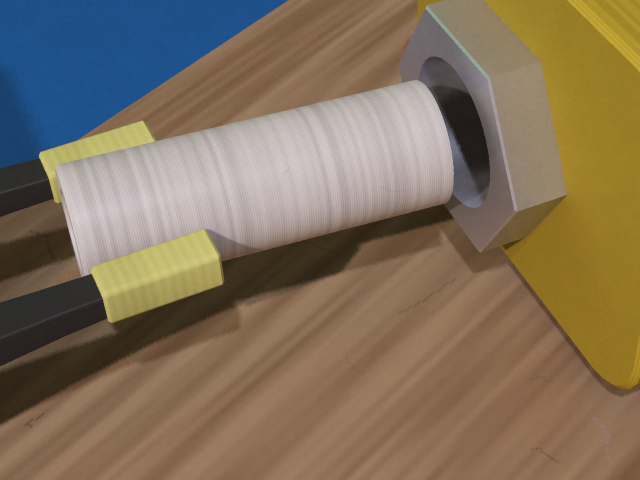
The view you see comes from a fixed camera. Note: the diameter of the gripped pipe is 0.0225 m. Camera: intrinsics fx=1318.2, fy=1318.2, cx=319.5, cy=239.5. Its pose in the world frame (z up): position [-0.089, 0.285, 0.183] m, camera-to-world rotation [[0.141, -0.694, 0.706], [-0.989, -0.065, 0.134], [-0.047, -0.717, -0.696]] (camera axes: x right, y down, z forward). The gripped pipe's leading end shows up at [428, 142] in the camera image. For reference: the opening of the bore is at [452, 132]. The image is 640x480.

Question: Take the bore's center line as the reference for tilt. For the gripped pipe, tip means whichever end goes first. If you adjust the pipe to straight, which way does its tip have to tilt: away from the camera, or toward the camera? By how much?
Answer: Away from the camera, 2.3 degrees
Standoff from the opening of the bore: 0.45 cm
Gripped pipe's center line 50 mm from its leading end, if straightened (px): [159, 227]
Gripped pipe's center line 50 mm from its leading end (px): [153, 210]
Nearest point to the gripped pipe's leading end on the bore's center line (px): [429, 140]
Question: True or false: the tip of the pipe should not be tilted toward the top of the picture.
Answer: False
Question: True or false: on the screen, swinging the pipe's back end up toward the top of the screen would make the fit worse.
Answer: True
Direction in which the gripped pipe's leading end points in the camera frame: [0.95, -0.25, 0.21]
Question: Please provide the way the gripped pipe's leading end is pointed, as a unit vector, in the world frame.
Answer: [0.45, -0.89, -0.02]
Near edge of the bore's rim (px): [481, 123]
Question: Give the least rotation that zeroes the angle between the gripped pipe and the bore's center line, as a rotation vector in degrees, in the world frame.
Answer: [-1, -1, 4]
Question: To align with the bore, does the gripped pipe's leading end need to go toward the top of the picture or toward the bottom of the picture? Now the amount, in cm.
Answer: Up, 0.03 cm
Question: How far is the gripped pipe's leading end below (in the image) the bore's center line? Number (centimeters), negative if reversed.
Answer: 0.03
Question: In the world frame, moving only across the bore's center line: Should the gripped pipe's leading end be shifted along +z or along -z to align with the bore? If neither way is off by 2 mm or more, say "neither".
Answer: neither
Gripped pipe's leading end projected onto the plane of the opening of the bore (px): [451, 135]
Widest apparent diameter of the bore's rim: 157 px
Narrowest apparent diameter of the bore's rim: 57 px
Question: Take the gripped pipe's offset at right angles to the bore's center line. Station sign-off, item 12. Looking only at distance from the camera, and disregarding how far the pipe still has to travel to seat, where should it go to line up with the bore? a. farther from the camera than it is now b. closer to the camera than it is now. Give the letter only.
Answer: b
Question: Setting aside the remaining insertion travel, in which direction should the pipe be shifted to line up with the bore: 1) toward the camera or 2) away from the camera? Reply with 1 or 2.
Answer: 1
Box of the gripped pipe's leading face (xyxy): [405, 80, 453, 203]
